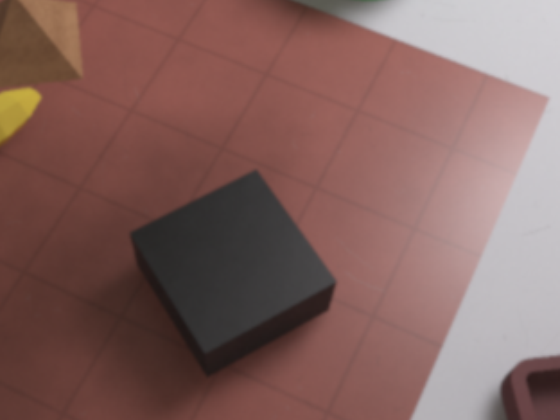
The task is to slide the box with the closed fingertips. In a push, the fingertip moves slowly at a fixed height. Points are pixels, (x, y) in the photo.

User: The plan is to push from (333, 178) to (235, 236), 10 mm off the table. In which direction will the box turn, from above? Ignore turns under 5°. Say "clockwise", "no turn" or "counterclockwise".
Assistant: counterclockwise

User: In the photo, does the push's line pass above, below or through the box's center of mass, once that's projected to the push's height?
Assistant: Above it

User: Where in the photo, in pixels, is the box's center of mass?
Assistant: (232, 272)
